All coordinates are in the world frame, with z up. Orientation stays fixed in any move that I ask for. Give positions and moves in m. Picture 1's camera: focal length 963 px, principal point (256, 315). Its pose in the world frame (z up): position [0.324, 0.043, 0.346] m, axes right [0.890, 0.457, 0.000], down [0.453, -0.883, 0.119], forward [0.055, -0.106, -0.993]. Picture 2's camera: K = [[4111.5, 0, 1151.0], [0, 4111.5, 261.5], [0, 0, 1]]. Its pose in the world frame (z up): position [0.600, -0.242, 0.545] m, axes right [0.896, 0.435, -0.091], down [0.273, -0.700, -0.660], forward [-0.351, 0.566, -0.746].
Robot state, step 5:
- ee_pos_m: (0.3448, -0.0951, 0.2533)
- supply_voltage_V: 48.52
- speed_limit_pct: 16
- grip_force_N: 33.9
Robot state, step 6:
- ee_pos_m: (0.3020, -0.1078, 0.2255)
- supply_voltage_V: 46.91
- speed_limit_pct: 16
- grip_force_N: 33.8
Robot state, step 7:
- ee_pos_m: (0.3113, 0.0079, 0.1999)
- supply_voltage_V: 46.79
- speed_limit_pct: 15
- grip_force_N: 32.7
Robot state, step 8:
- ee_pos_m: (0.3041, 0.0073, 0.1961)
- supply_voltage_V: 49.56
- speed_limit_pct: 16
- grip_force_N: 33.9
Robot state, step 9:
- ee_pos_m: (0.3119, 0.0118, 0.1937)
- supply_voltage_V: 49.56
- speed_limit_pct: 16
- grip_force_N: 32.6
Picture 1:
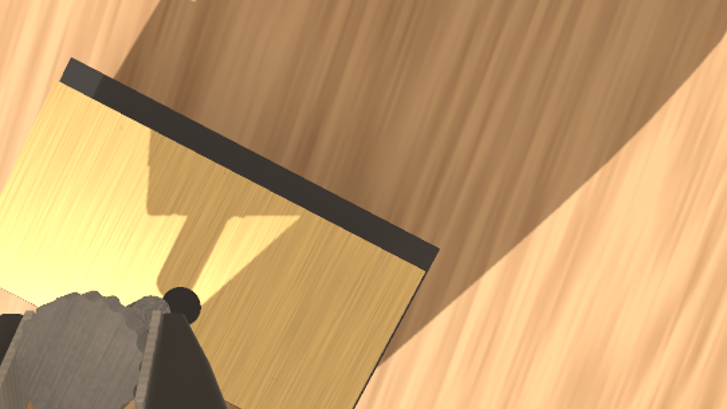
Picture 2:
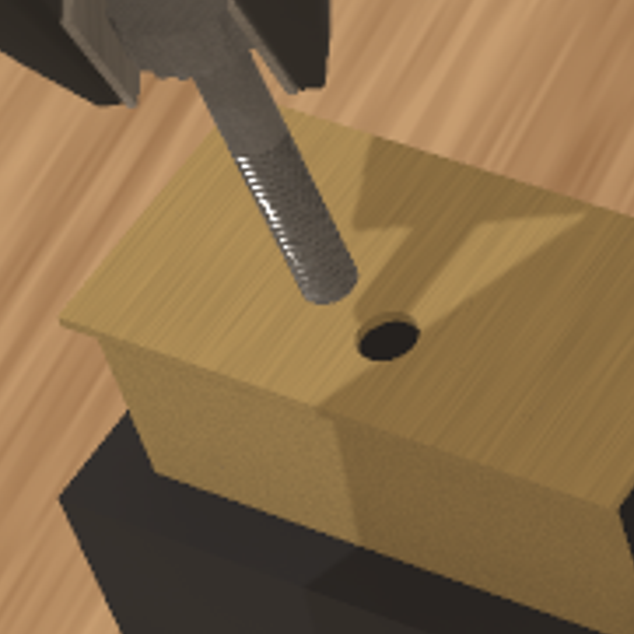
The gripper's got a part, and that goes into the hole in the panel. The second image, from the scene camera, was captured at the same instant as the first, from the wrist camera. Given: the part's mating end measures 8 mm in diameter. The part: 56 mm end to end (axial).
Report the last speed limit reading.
16%
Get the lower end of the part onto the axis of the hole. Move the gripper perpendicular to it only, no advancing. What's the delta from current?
(0.0042, 0.0023, 0.0000)
